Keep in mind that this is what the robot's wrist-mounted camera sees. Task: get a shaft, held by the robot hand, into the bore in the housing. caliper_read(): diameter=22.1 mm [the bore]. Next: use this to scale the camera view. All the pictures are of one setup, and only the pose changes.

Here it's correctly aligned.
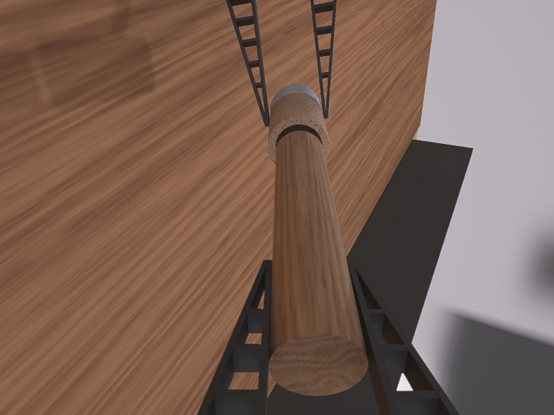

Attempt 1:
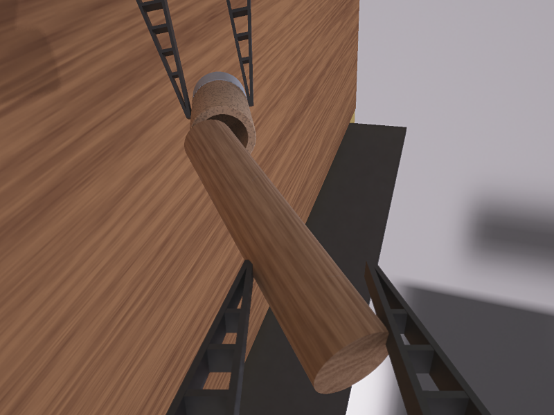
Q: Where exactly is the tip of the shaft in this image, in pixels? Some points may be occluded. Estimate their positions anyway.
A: [209, 142]
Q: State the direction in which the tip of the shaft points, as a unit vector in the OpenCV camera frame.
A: [-0.42, -0.57, 0.70]

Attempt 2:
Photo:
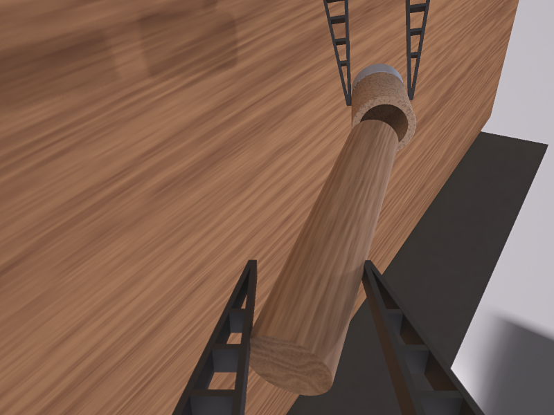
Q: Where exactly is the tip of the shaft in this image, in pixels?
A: [372, 142]
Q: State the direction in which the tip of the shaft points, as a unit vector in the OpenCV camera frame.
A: [0.36, -0.58, 0.74]

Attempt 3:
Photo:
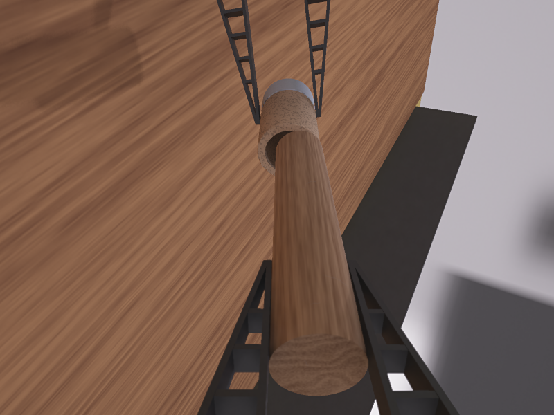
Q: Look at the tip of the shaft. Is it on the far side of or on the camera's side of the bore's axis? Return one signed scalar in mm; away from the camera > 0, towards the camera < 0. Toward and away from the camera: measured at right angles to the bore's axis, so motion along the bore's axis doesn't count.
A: -0.2
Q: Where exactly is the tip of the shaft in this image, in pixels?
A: [299, 153]
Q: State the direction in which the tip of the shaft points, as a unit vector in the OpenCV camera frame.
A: [0.01, -0.54, 0.84]

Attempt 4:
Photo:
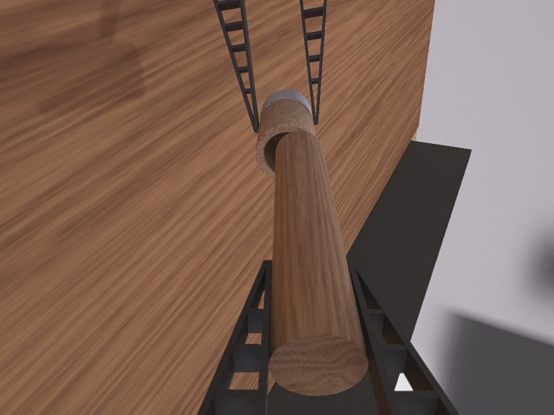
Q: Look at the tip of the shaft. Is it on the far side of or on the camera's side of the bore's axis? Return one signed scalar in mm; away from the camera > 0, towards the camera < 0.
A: -1.5
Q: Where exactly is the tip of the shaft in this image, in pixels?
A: [299, 153]
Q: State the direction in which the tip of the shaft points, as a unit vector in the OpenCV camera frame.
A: [0.01, -0.54, 0.84]

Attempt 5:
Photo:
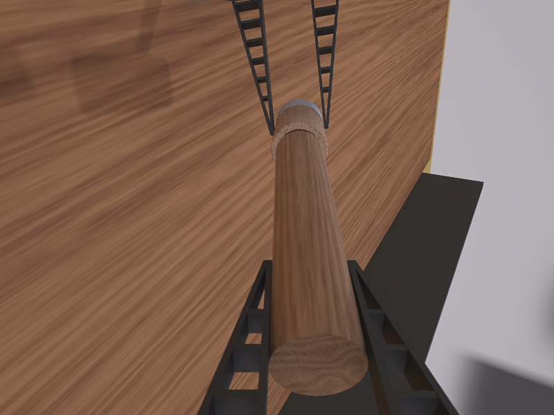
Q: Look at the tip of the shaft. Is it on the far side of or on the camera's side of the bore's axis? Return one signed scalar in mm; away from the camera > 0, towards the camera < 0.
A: -6.4
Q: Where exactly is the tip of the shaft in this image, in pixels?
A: [299, 153]
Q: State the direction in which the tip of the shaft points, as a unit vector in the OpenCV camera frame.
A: [0.01, -0.54, 0.84]

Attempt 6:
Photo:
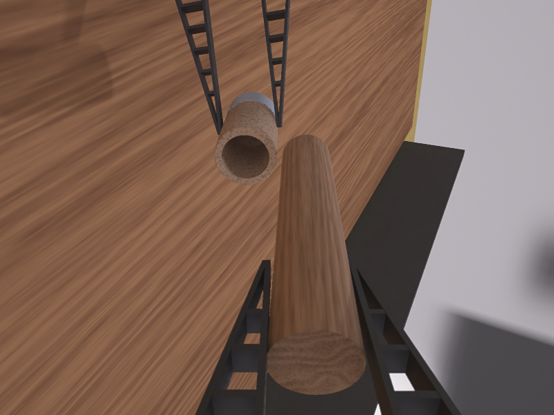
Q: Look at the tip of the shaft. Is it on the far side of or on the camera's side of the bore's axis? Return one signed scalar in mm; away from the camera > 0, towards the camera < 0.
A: -2.1
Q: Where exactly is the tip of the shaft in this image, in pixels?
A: [305, 156]
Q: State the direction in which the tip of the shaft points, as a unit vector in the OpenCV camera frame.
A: [0.04, -0.51, 0.86]

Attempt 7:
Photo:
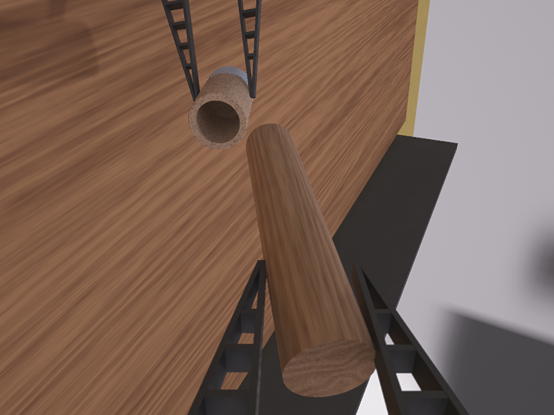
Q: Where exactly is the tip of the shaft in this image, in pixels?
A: [269, 145]
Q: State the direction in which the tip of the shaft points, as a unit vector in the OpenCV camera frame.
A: [-0.14, -0.57, 0.81]
